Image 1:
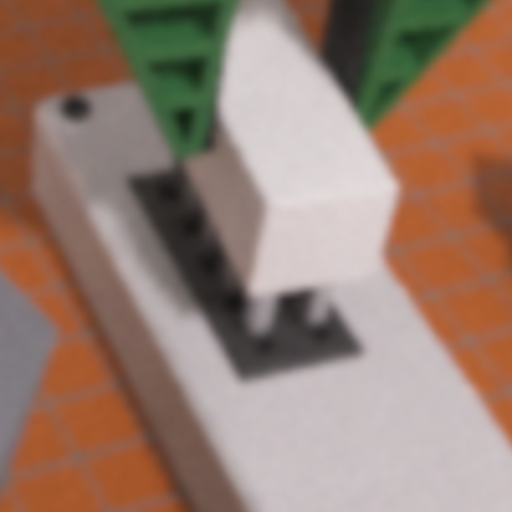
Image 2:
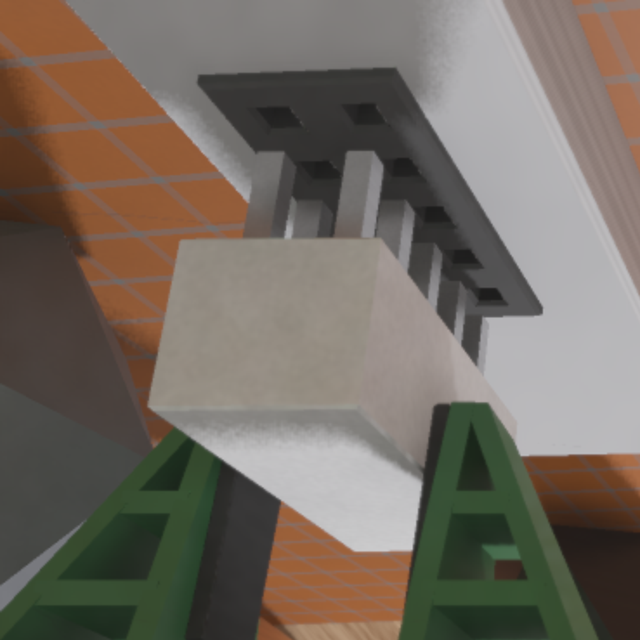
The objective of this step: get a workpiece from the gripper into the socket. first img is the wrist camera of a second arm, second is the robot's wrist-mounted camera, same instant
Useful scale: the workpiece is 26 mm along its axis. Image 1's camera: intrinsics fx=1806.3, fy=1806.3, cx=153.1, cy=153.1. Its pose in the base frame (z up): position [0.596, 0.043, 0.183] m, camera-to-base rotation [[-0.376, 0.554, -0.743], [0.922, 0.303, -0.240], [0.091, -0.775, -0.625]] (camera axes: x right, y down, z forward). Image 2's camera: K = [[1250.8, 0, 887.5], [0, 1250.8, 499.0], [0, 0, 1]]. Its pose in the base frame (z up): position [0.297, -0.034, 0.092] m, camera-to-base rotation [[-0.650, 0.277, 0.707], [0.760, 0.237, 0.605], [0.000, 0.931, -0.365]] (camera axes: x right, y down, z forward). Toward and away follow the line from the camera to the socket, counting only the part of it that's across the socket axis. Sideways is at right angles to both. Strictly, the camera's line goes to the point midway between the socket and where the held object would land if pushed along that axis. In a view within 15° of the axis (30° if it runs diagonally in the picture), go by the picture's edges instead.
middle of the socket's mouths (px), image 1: (240, 257)
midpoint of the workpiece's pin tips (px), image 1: (243, 236)
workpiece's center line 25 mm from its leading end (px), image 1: (271, 96)
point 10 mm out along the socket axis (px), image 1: (249, 202)
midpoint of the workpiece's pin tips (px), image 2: (388, 249)
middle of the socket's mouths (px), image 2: (394, 219)
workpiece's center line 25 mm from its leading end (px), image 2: (357, 478)
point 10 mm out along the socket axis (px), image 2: (379, 303)
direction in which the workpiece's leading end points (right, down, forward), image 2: [-0.01, -0.95, 0.32]
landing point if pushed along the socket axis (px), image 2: (393, 218)
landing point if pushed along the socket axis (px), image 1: (239, 256)

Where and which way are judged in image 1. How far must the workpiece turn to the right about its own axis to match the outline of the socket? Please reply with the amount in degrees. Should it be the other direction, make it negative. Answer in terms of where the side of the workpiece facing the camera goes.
3

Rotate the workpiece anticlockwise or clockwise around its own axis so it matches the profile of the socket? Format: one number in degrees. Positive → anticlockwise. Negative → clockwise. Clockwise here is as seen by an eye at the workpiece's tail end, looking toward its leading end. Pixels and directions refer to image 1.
3

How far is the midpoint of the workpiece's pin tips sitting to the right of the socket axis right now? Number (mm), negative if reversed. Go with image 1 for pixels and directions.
-0.1

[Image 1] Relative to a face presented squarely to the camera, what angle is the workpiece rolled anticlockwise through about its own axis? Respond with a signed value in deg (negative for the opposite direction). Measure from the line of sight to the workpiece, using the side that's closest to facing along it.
28

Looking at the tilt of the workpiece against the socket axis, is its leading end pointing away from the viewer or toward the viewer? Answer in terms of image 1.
away

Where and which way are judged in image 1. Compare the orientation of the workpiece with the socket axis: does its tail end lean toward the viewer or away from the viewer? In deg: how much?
toward, 2 degrees

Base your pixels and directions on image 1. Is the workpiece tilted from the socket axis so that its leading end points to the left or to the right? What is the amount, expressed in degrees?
left, 2 degrees

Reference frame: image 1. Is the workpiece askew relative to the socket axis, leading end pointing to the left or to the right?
left

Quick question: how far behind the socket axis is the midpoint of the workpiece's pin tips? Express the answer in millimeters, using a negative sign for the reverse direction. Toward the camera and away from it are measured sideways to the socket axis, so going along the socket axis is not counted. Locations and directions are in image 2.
-0.2

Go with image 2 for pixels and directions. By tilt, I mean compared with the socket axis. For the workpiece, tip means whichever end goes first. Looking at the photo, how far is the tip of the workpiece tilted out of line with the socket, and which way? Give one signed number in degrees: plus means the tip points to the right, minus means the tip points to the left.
-2°

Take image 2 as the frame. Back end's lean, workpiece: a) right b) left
a

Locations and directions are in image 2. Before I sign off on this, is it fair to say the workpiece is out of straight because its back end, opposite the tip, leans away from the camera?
Yes

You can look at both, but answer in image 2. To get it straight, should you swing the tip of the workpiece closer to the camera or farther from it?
farther
